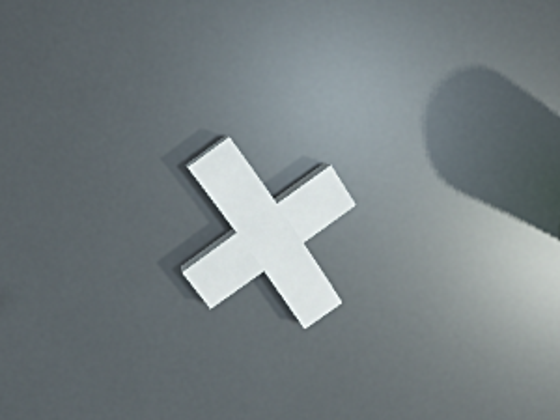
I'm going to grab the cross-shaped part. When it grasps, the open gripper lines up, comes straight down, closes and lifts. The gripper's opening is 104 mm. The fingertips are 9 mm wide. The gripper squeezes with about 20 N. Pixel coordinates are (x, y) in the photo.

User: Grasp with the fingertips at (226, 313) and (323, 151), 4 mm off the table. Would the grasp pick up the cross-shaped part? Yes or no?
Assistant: Yes
